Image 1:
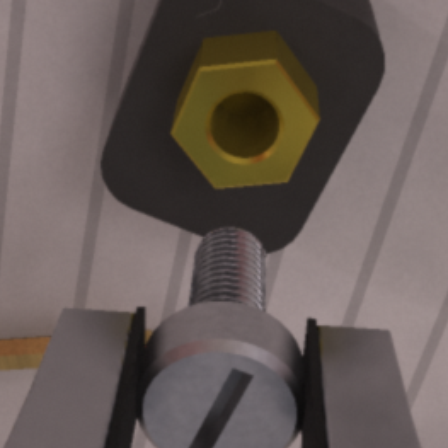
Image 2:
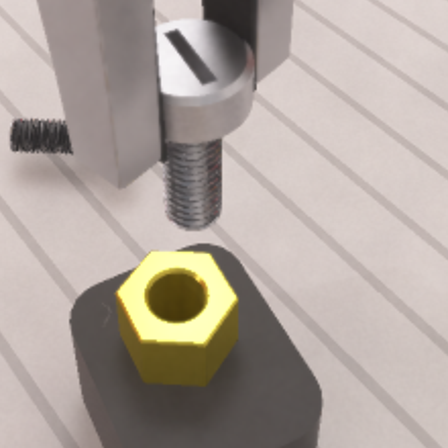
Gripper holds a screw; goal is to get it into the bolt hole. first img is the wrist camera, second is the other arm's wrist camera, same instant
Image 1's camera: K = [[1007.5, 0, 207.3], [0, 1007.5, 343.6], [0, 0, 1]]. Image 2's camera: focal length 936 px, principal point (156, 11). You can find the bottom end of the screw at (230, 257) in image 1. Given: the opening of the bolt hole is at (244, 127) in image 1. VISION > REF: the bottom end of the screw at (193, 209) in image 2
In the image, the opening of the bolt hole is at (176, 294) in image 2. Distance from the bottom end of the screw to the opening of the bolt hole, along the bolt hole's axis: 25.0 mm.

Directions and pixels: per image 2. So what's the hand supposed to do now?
Move the screw 2.9 mm left and 3.9 mm to the far side. Then guide it straight in.
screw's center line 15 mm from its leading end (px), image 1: (225, 333)
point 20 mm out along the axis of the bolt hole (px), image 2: (172, 211)
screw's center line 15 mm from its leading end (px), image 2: (191, 131)
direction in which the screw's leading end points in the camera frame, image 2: [0.04, 0.78, 0.62]
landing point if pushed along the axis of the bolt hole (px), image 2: (195, 316)
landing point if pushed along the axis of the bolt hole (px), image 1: (236, 161)
